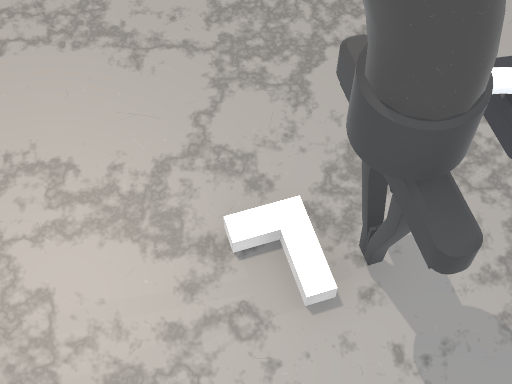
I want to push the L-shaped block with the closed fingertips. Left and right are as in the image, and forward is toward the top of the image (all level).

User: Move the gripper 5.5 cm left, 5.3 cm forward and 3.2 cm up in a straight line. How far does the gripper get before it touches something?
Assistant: All the way
